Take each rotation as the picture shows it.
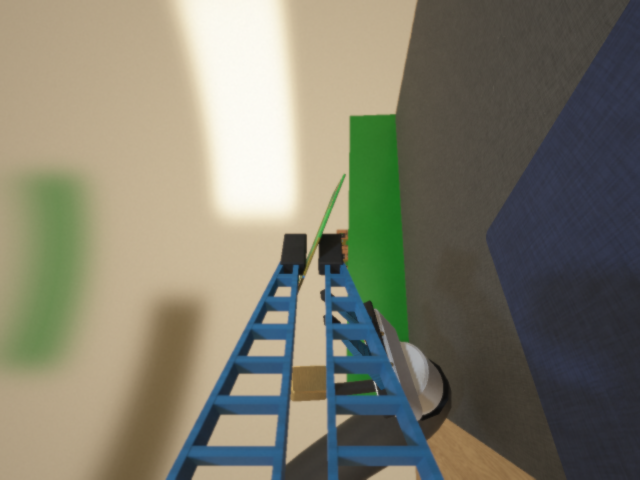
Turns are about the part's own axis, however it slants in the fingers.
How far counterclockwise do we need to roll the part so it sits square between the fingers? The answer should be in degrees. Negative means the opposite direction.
22
